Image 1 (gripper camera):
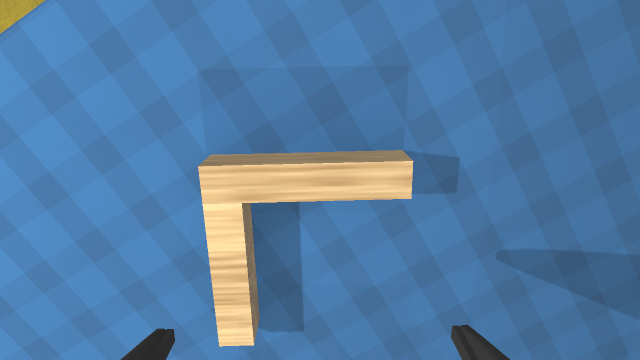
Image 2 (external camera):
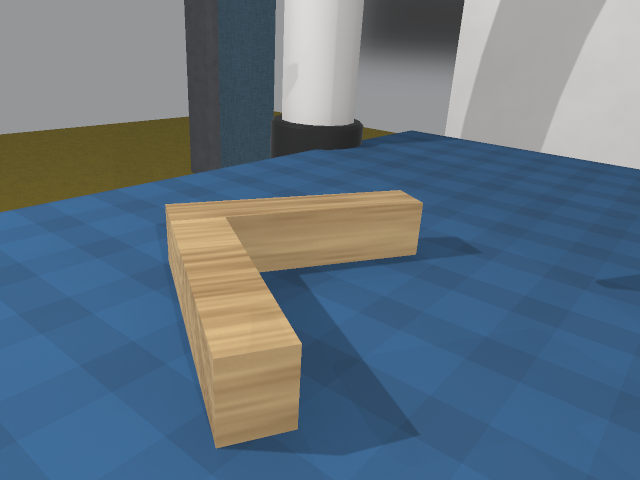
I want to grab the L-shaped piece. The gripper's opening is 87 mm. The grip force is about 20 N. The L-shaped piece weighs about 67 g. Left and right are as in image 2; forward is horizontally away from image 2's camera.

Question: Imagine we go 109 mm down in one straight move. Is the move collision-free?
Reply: No
